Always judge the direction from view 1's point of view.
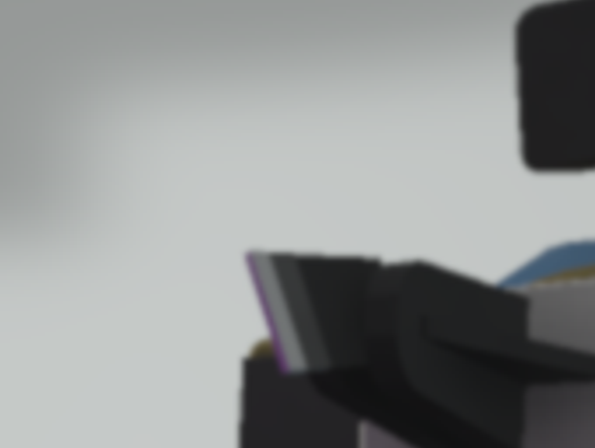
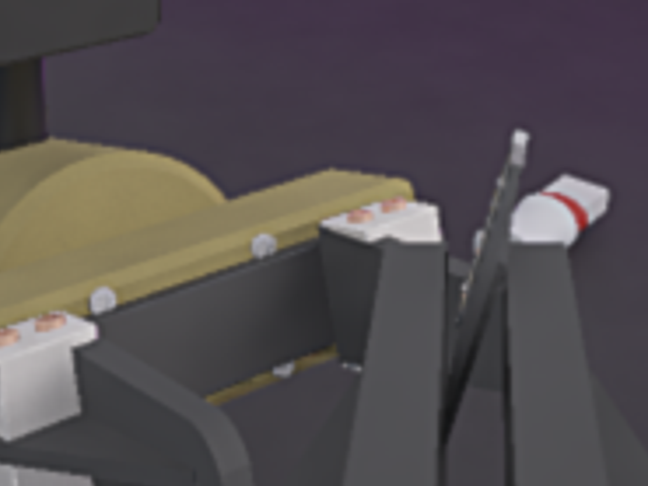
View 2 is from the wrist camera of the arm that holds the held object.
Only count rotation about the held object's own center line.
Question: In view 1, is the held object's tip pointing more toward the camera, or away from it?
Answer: toward
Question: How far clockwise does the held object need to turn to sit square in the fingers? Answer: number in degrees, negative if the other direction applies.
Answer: +17.8
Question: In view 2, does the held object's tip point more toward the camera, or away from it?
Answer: away
